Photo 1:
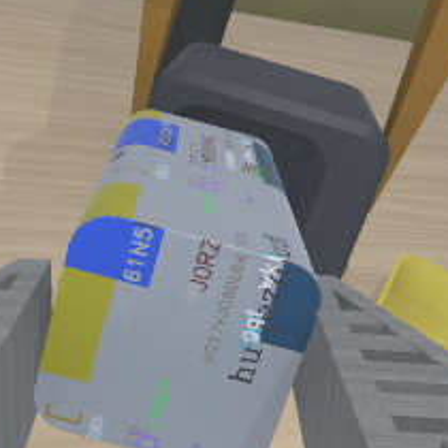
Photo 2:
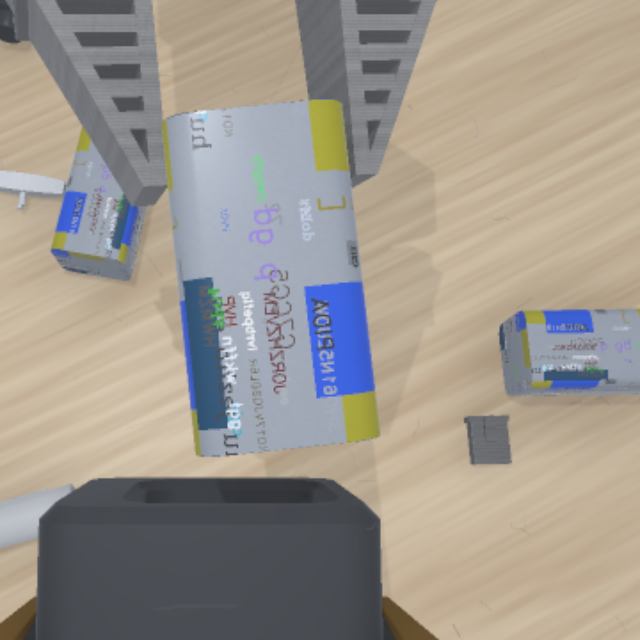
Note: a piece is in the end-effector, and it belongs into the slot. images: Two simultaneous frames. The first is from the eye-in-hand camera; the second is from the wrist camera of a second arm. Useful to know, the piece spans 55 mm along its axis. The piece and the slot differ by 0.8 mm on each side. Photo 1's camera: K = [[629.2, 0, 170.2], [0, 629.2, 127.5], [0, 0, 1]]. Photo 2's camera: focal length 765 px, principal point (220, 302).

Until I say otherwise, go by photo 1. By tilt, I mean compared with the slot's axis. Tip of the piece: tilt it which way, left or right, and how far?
6° to the right
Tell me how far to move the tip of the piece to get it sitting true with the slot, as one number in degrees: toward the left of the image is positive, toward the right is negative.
-6°
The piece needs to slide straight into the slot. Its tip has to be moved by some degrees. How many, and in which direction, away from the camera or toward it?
4 degrees, toward the camera.
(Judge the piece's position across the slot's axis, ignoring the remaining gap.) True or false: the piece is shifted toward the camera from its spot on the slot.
True
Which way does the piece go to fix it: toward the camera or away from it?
Away from the camera, 1 mm.
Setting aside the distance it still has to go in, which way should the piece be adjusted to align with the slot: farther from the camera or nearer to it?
Farther
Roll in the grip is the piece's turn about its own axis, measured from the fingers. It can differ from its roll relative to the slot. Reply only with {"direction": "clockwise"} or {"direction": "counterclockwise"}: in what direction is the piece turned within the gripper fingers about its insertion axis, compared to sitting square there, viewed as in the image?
{"direction": "clockwise"}
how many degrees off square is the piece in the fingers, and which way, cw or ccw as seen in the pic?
13° cw
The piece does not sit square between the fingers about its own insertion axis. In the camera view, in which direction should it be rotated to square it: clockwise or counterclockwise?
Counterclockwise
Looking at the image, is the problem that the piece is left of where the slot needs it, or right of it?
It's left of it.
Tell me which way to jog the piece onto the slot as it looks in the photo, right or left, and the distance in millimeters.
Right, 9 millimeters
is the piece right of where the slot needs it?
no
